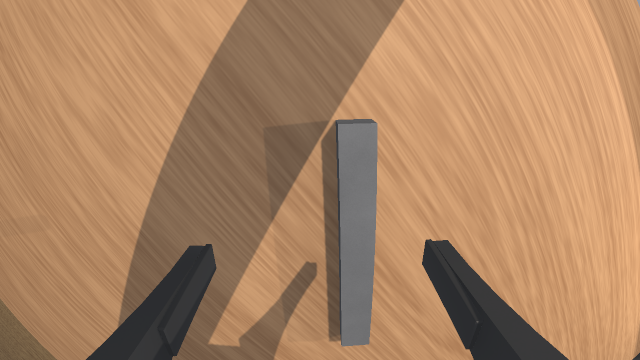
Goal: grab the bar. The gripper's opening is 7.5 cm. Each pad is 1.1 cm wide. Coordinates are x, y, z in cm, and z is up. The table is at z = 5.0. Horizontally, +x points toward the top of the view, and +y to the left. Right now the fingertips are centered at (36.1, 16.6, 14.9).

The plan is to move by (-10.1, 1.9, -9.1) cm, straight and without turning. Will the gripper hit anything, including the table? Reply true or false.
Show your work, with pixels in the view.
Path of the gripper's tip: (319, 256) to (292, 304)
Height above the table: 9.9 cm to 0.8 cm
After 12.0 cm, a finger hits the bar at (350, 295).
Answer: true

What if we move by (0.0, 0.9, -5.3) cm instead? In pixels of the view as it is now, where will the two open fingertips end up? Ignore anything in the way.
(227, 202) and (374, 199)

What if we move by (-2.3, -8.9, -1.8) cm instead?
(432, 274) and (554, 257)

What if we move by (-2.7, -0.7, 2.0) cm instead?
(231, 349) and (444, 340)

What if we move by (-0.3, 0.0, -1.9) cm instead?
(228, 239) and (408, 235)
